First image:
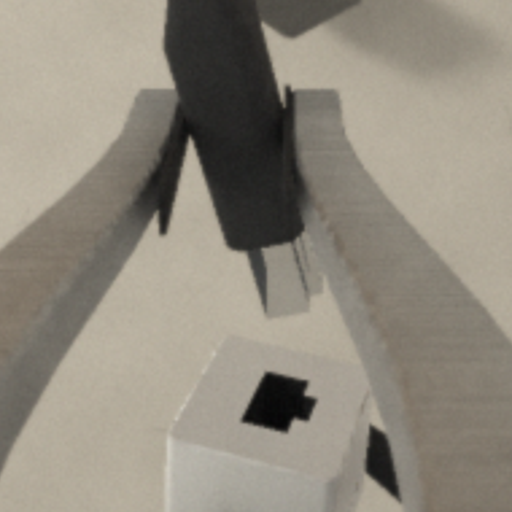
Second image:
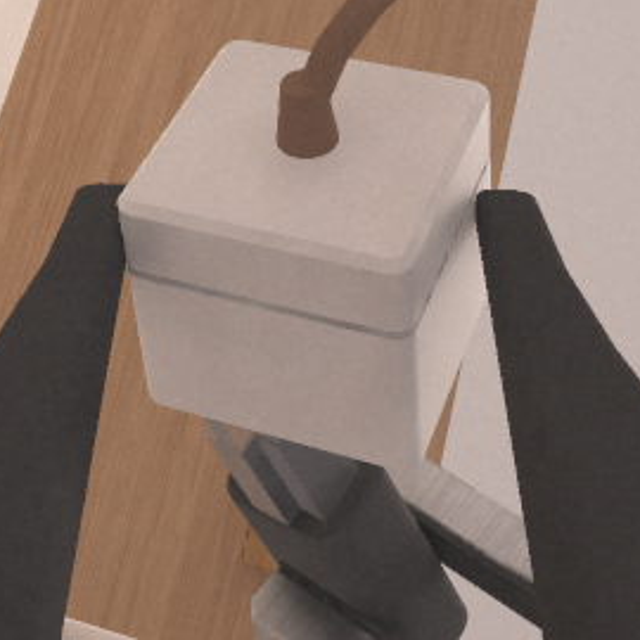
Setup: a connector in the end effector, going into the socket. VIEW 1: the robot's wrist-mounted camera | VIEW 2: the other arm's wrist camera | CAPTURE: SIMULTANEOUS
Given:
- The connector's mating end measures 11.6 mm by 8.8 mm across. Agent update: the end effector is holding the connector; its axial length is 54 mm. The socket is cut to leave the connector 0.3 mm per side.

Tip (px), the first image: (288, 290)
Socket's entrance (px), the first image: (276, 401)
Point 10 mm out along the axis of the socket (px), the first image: (279, 345)
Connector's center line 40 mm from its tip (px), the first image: (223, 69)
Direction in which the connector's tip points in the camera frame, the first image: [0.21, 0.85, 0.48]
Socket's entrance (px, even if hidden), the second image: (324, 337)
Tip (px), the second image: (251, 397)
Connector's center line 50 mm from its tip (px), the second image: (400, 626)
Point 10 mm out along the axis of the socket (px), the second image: (330, 410)
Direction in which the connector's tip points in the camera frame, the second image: [-0.37, -0.72, -0.59]
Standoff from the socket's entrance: 13.2 mm
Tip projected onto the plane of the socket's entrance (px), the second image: (240, 302)
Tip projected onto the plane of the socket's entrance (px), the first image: (283, 361)

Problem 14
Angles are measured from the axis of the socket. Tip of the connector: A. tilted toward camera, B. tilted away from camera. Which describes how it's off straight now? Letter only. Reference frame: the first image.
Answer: B

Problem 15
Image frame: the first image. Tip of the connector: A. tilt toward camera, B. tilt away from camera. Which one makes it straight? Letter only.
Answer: A

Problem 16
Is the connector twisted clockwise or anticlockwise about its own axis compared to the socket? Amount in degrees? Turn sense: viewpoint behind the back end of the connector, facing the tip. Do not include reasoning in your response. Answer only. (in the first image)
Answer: Anticlockwise, 17.2°

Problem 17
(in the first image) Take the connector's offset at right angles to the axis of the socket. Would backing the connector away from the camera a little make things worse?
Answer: Yes

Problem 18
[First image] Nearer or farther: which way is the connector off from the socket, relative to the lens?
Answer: Farther

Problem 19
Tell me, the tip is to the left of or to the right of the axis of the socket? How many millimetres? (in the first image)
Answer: Right, 0.7 mm

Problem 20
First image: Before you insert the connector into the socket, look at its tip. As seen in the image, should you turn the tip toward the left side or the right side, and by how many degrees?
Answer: The left side, 15.5 degrees

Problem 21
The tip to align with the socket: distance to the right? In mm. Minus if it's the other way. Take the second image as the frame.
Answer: 7.6

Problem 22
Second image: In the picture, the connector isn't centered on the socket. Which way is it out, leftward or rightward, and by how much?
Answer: Leftward, 7.6 mm

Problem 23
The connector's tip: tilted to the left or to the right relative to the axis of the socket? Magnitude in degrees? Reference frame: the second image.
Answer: Left, 16.4°
